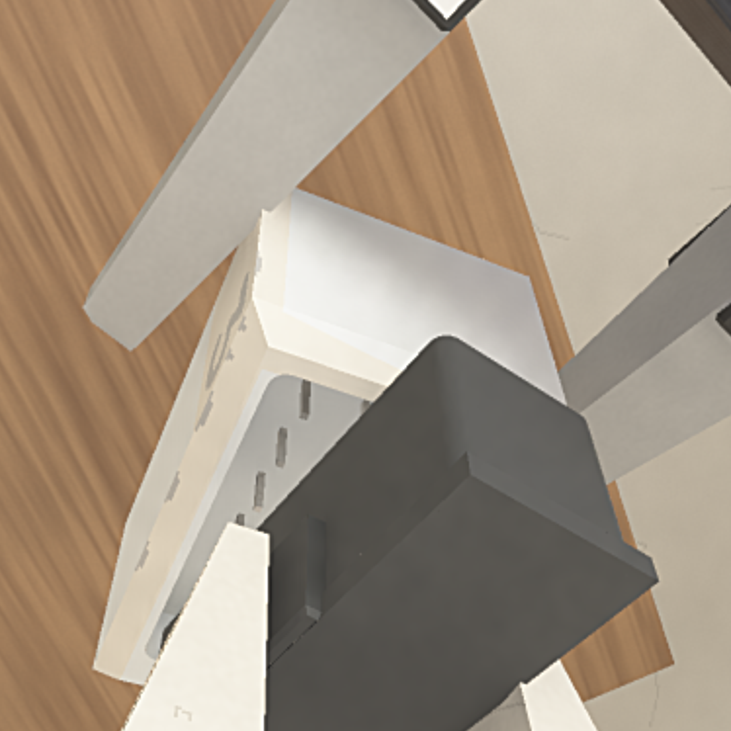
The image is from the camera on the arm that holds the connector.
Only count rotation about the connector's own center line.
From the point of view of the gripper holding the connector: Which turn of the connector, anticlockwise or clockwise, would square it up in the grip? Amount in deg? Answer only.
anticlockwise, 12 deg
